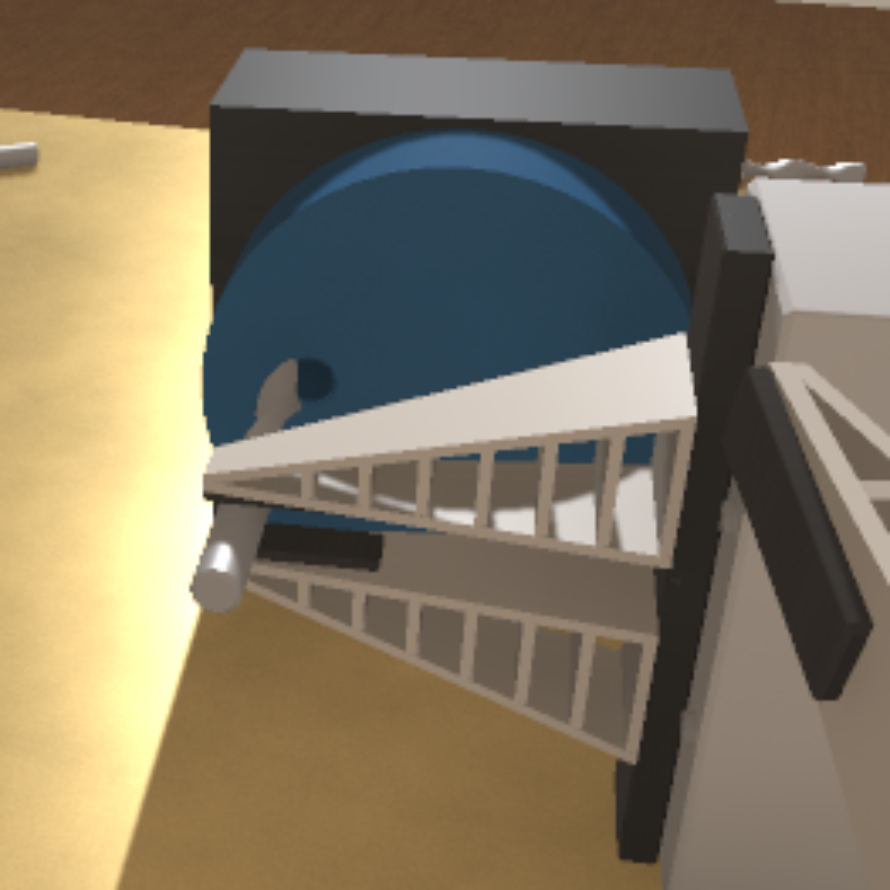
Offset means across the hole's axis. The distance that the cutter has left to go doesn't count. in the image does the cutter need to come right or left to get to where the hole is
right
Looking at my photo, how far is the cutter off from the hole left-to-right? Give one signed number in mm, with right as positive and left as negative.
-3.7 mm
